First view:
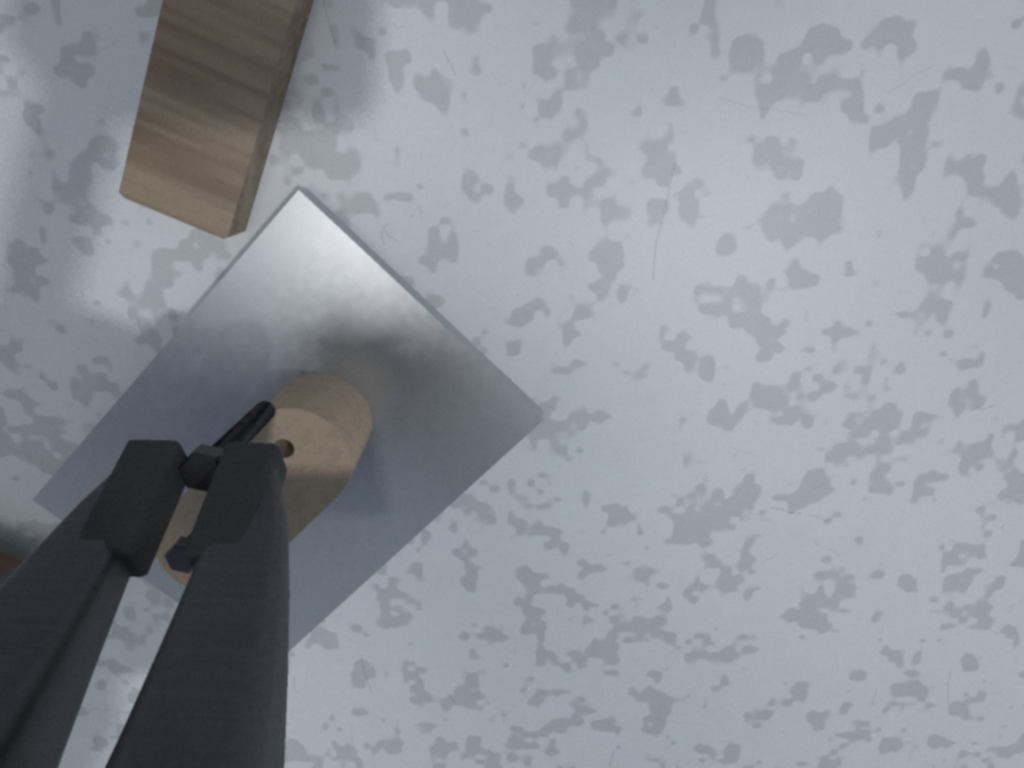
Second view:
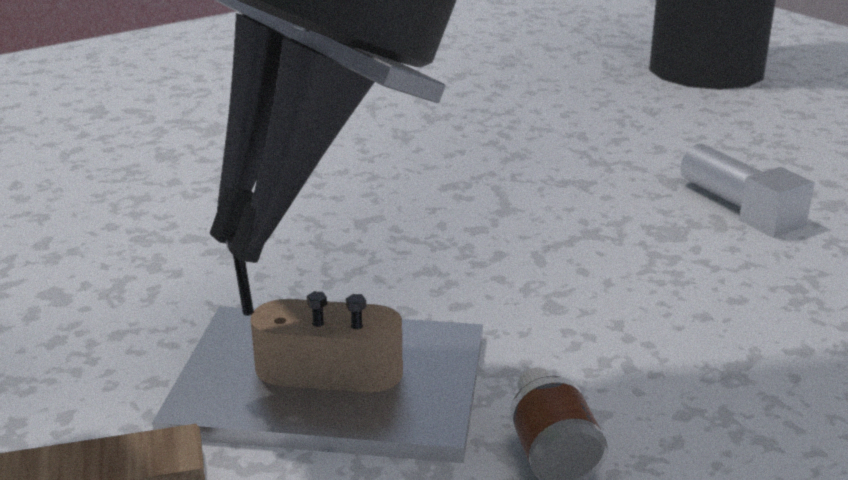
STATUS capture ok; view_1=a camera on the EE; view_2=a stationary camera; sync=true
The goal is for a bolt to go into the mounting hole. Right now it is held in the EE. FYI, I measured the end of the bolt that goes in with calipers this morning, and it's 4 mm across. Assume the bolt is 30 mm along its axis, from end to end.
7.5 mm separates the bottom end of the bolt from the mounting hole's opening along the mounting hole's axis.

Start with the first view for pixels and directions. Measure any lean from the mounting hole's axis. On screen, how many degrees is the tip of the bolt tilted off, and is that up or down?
3°, down

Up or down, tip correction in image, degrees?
Up 3°

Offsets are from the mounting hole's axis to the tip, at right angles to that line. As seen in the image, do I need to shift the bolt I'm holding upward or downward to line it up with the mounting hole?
downward

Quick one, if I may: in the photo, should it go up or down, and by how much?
Down, 12 mm
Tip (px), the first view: (265, 410)
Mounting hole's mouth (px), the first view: (283, 448)
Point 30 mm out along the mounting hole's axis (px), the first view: (227, 526)
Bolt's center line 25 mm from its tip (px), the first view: (213, 461)
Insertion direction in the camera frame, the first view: [0.00, -0.34, 0.94]
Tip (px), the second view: (248, 313)
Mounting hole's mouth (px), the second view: (280, 320)
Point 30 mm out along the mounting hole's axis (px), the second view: (274, 245)
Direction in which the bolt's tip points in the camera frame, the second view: [0.06, 0.87, 0.49]
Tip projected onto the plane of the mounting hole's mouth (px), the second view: (250, 331)
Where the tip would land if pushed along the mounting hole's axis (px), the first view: (278, 395)
